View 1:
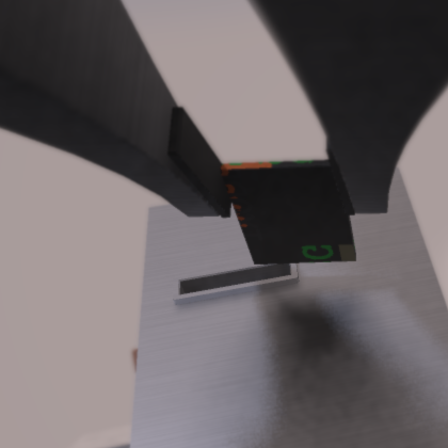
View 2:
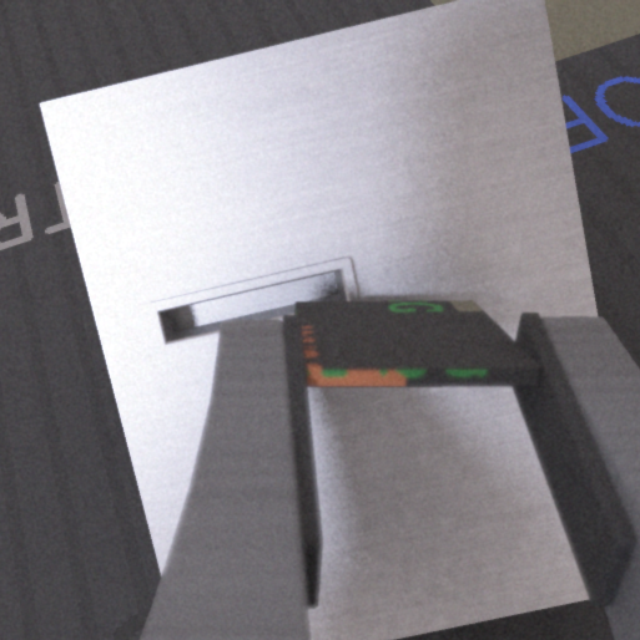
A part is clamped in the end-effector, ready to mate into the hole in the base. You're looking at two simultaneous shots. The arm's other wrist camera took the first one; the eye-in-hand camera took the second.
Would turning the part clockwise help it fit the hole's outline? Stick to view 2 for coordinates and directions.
No.
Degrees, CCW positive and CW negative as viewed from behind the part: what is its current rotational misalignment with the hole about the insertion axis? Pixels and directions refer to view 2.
-12.4°
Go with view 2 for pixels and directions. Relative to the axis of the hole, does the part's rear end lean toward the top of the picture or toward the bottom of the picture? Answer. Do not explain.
Down
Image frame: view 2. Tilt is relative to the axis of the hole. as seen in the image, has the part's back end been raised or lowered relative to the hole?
it's been lowered.
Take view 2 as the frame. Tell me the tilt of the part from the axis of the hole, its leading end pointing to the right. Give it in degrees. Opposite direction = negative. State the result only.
+1.0
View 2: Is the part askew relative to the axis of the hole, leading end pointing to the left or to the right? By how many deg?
Right, 1.0 degrees
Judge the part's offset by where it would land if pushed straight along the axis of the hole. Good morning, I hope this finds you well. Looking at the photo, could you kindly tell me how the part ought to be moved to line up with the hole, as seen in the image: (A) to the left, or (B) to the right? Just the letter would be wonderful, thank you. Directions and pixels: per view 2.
A
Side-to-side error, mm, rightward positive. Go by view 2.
17.6 mm
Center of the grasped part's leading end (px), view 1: [305, 259]
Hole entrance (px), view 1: [235, 277]
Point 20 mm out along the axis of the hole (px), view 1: [217, 215]
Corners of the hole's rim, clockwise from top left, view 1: [179, 280], [289, 261], [290, 274], [179, 293]
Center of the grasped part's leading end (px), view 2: [383, 308]
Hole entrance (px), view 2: [253, 307]
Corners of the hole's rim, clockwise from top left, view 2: [158, 312], [341, 270], [347, 301], [166, 342]
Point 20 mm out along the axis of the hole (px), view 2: [254, 323]
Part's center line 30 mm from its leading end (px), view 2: [419, 372]
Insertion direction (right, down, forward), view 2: [0.02, -0.17, 0.99]
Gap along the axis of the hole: 5.3 mm
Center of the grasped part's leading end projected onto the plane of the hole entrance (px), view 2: [377, 304]
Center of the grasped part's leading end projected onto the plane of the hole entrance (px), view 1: [308, 275]
